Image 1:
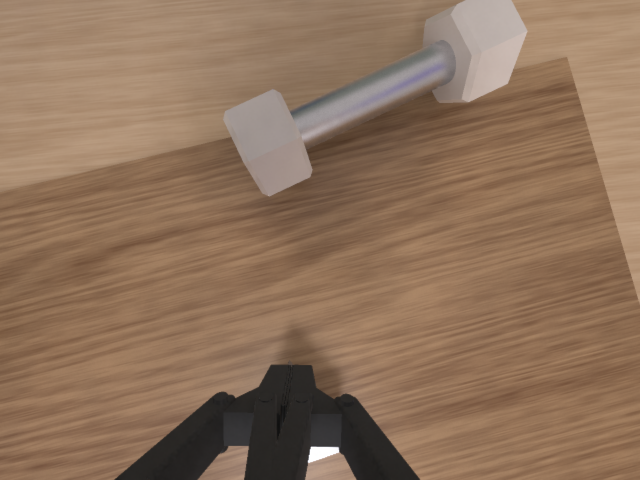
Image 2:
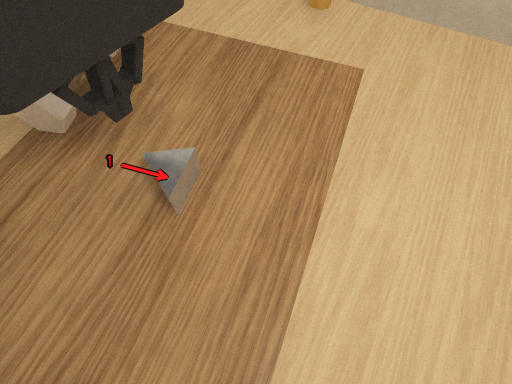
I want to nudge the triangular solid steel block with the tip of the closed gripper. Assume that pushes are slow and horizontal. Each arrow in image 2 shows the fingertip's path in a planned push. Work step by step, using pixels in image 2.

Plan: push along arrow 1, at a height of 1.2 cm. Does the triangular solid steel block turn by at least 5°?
Center of mass: (173, 176)
Path: (122, 165) to (166, 177)
The line of the push goes through the center of mass.
The fingertip meets that side 51° from head-on, so it slides along it, and the force ends up left of the center of mass.
That turns it clockwise.
Answer: Yes.
